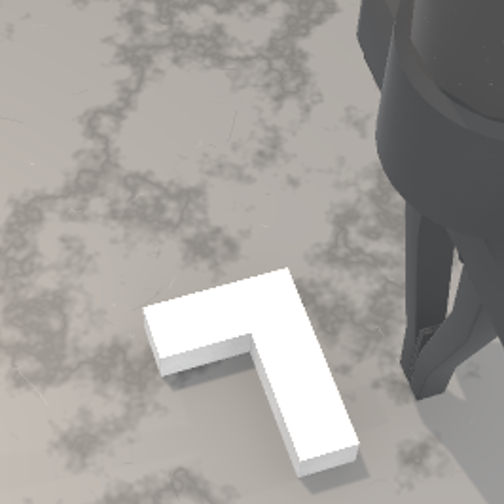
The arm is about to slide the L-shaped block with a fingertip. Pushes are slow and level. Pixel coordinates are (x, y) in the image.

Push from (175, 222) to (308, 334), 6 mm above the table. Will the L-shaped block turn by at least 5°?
Yes.
